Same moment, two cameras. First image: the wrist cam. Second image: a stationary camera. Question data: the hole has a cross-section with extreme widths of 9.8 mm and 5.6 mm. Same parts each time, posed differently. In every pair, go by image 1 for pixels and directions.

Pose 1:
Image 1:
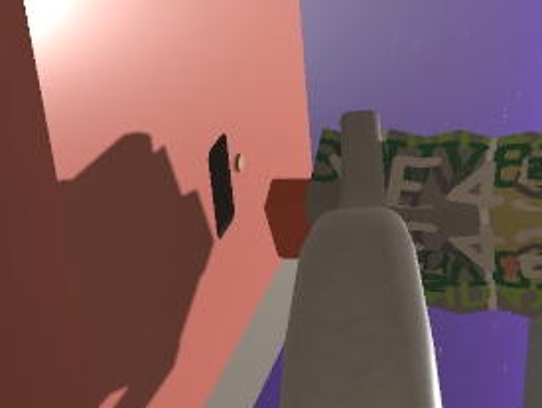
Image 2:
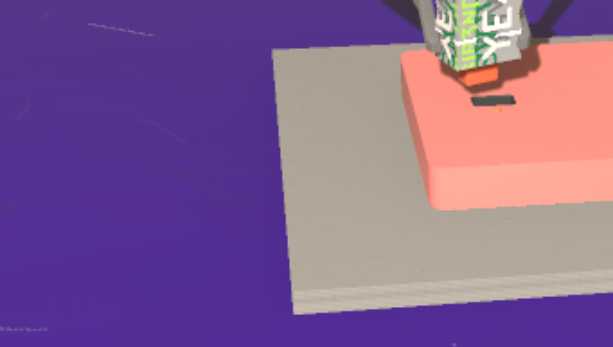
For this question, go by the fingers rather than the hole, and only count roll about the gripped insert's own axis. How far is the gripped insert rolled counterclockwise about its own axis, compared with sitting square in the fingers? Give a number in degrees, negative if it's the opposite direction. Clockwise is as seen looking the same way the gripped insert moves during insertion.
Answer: 22
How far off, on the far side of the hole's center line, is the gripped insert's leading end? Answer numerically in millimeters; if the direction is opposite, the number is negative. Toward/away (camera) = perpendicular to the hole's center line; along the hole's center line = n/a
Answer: 1.9
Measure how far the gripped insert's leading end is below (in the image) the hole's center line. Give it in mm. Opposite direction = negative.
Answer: 3.2
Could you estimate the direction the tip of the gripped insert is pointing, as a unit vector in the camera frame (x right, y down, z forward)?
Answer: [-0.98, -0.03, 0.19]

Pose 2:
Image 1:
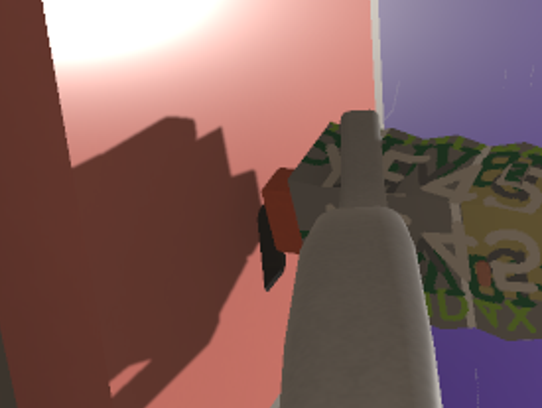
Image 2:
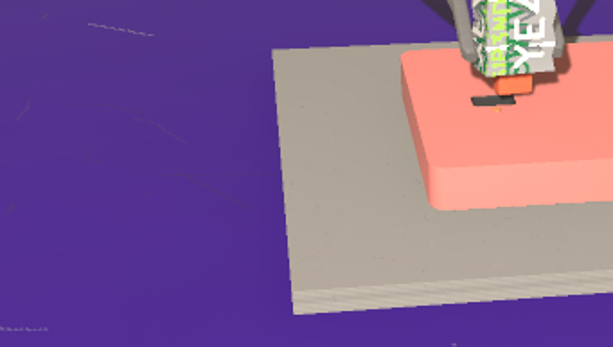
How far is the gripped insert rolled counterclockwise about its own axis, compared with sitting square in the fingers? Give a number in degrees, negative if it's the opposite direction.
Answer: 12
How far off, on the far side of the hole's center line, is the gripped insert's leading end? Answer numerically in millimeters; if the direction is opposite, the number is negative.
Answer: -3.5
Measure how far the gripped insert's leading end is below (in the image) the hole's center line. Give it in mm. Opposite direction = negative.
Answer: -3.6
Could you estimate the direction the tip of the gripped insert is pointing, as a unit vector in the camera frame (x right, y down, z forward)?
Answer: [-0.91, -0.13, 0.39]

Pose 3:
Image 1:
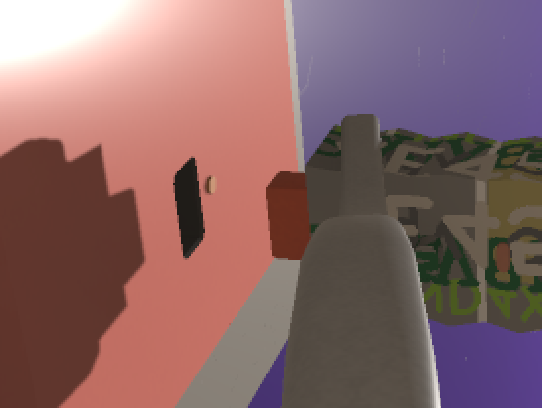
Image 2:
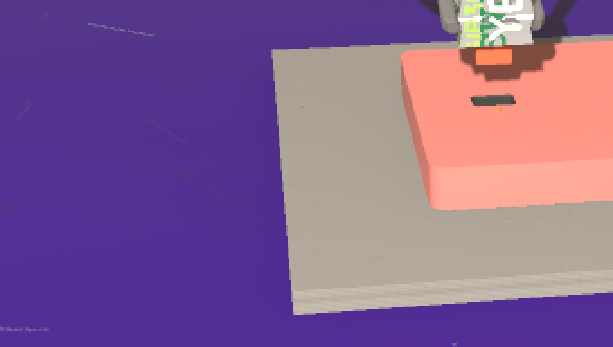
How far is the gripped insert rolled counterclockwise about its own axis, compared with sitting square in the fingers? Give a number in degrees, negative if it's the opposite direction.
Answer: 0
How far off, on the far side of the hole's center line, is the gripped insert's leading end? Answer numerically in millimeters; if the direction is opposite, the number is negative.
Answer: 0.0
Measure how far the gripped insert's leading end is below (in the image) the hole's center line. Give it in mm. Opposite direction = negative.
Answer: 0.0
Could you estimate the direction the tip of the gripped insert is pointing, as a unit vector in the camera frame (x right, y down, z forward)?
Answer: [-0.97, -0.08, 0.25]

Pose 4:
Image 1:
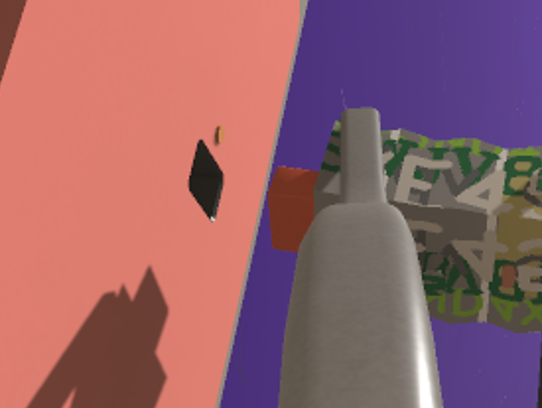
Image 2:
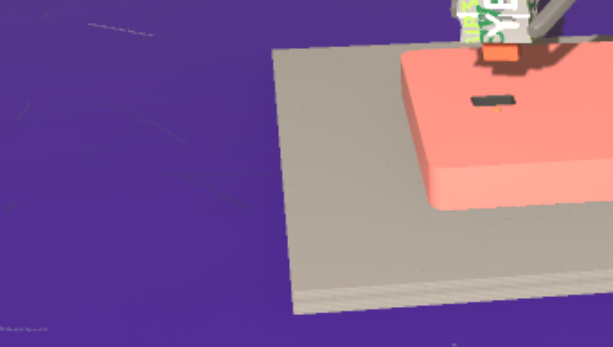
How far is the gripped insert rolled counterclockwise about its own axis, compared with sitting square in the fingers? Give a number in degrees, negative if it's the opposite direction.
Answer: 17
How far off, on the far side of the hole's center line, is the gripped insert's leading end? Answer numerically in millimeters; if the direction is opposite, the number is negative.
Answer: -4.1
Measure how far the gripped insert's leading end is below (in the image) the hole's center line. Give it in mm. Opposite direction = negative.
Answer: 2.2
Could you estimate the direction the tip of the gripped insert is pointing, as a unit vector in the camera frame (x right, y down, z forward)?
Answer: [-0.98, -0.13, 0.13]
